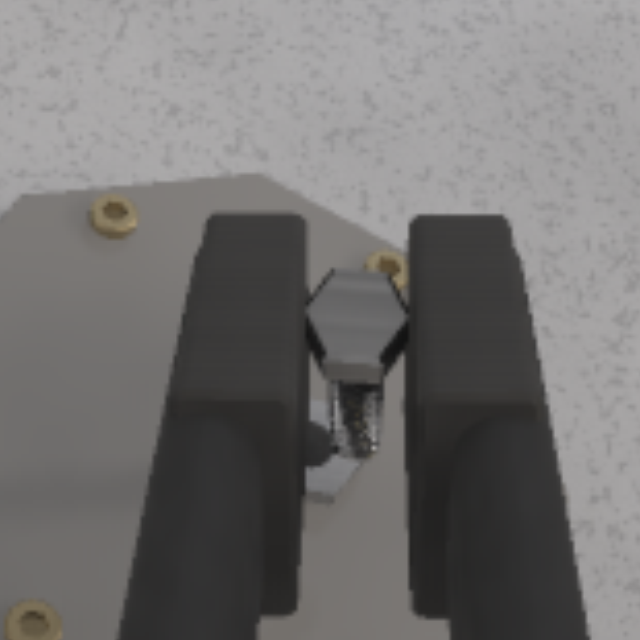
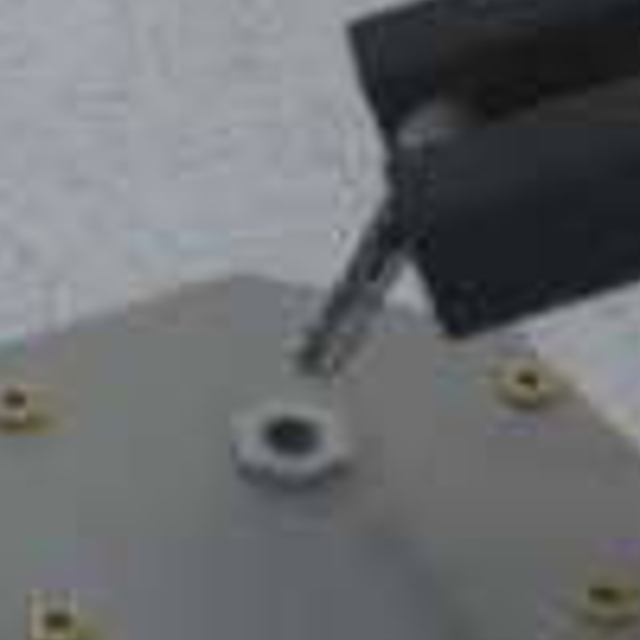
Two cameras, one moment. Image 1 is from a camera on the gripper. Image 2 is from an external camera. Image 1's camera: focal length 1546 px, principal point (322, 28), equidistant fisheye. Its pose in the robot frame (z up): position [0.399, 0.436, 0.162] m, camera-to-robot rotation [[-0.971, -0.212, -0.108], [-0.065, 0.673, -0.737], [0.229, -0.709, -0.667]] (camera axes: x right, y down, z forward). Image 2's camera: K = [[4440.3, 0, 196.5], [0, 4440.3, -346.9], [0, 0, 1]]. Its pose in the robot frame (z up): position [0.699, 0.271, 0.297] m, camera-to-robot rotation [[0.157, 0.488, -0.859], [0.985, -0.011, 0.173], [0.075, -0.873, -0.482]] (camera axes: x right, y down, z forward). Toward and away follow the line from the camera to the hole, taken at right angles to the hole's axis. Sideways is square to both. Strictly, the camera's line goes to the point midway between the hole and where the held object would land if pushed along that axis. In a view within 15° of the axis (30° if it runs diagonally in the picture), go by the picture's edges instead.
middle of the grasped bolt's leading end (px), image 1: (355, 439)
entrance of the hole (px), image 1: (307, 443)
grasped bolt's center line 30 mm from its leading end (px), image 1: (356, 332)
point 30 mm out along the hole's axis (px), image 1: (384, 267)
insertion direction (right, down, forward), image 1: [-0.23, 0.71, 0.67]
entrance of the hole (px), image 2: (291, 435)
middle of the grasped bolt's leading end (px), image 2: (314, 360)
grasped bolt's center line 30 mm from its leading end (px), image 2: (443, 156)
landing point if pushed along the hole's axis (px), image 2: (309, 410)
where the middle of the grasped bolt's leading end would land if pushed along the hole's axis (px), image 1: (340, 469)

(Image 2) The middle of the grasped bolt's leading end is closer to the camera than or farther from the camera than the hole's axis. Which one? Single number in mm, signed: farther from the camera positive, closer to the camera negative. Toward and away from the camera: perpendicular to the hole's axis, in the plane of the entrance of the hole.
4.1

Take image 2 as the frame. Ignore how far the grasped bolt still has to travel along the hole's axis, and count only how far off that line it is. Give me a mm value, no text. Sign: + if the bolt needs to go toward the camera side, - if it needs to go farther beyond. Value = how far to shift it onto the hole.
4.1

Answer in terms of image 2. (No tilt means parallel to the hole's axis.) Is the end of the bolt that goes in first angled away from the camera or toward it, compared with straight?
away

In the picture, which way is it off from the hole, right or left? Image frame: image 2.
right

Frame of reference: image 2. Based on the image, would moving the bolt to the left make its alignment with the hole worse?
No

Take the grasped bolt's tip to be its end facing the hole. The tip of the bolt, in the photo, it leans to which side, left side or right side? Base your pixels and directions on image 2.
left

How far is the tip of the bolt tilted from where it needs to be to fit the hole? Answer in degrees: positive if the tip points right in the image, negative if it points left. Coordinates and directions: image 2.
-19°

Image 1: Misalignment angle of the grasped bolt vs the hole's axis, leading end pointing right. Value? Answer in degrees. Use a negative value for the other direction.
7

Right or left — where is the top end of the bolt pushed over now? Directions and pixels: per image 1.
It is pushed over to the left.
